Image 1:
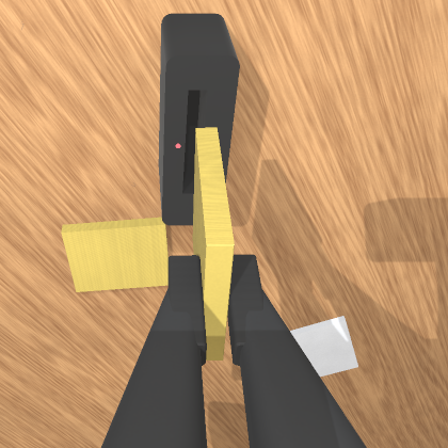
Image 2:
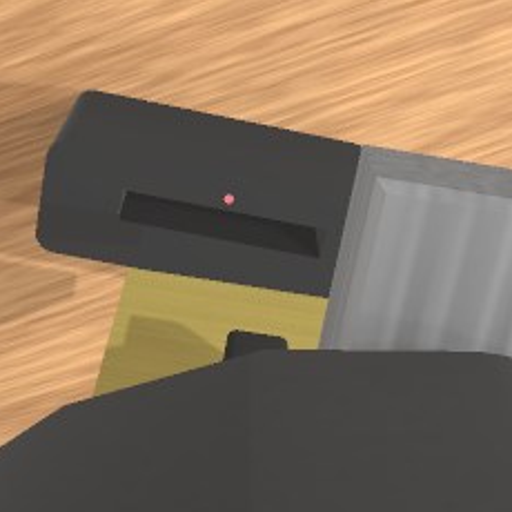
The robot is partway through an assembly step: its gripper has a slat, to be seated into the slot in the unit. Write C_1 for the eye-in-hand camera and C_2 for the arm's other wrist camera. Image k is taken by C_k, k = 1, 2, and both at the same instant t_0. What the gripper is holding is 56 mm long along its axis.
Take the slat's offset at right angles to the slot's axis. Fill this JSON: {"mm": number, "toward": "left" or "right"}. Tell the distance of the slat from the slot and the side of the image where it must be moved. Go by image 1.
{"mm": 1, "toward": "left"}
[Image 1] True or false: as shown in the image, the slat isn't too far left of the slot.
True
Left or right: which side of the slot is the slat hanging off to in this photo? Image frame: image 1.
right
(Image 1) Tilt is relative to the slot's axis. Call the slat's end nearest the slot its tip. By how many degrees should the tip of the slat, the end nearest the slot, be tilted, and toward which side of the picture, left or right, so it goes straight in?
2° to the left
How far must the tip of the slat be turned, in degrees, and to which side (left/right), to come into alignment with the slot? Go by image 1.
2 degrees, left
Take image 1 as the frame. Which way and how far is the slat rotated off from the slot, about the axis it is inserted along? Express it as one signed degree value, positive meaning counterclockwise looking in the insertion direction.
+2°
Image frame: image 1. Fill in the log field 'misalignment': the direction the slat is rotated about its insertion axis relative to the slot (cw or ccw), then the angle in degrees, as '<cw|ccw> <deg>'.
ccw 2
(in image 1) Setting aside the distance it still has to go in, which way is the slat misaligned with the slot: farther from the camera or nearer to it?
Nearer
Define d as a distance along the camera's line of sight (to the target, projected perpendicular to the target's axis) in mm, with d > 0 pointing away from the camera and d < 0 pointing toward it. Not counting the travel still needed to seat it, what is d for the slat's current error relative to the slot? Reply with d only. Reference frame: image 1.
-5
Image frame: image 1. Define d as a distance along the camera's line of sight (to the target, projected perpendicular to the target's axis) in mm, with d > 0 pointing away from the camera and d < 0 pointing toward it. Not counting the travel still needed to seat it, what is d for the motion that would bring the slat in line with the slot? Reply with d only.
5
